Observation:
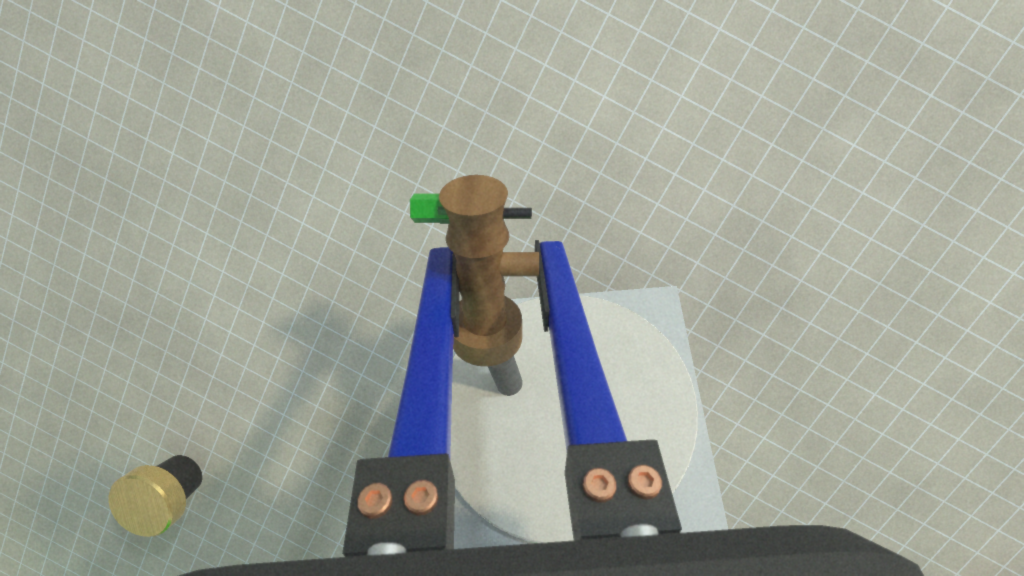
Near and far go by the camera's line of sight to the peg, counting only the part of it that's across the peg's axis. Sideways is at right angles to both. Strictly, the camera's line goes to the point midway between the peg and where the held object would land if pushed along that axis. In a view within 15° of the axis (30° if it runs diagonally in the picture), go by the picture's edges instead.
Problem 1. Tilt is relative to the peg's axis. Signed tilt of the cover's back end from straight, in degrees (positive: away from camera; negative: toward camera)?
+5°
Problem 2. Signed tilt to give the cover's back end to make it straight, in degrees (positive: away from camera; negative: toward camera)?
-5°
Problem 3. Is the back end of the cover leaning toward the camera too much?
No
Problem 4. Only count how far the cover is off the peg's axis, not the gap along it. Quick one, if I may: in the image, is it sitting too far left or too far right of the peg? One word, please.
left
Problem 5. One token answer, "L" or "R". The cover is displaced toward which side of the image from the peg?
L
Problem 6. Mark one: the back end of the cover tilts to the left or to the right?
right
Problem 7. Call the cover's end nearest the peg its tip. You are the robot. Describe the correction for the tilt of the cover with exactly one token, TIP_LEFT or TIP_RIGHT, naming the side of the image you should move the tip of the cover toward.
TIP_RIGHT
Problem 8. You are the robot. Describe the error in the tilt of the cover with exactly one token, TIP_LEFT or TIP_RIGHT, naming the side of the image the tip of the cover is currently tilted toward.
TIP_LEFT
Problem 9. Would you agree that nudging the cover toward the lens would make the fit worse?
Yes
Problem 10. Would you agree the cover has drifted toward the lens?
Yes
